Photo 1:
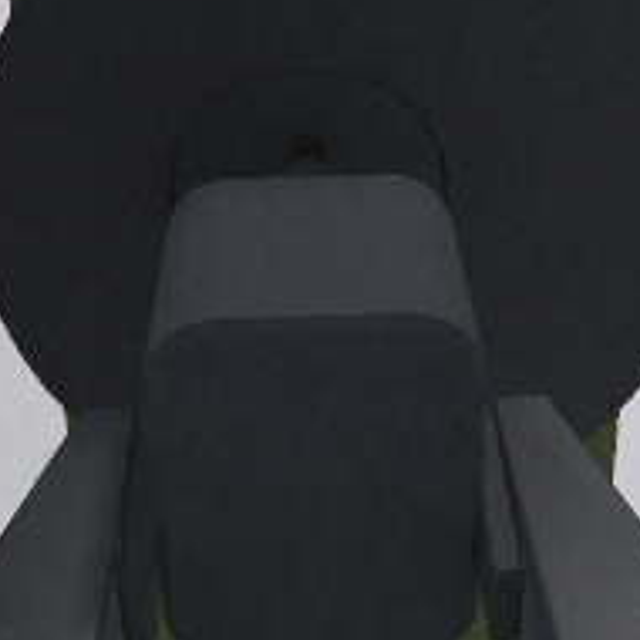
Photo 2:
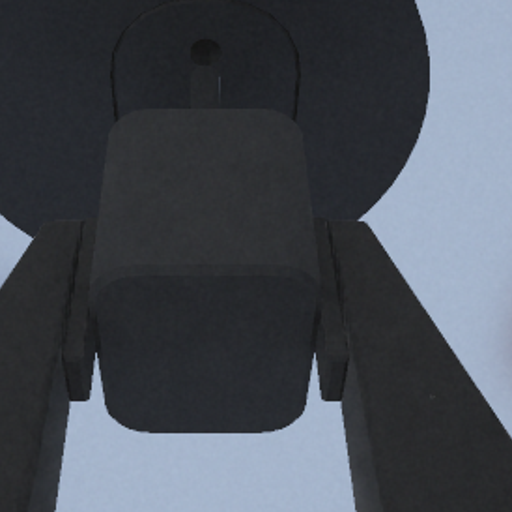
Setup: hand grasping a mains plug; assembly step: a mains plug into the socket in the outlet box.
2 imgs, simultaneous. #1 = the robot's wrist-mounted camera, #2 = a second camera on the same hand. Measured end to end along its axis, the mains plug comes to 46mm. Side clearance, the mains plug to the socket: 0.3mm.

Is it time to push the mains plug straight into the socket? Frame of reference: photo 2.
Yes. It's lined up and straight, so guide it straight in.
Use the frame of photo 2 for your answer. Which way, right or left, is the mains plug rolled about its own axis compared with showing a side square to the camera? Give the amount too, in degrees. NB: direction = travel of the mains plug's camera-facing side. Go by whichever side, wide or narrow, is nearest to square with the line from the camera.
0°
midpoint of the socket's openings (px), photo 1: [309, 237]
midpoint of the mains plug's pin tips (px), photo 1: [310, 261]
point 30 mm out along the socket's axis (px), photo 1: [314, 373]
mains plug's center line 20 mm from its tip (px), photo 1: [313, 352]
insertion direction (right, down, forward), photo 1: [-0.03, -0.51, 0.86]
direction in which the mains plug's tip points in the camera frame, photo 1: [-0.03, -0.51, 0.86]
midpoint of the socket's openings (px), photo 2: [205, 103]
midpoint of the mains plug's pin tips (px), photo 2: [205, 127]
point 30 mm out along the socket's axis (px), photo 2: [205, 234]
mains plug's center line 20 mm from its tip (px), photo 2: [205, 215]
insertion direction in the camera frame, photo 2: [0.00, -0.74, 0.68]
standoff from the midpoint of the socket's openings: 6.0 mm
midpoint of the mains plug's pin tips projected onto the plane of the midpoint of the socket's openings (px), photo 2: [205, 104]
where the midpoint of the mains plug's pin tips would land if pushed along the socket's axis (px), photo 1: [309, 237]
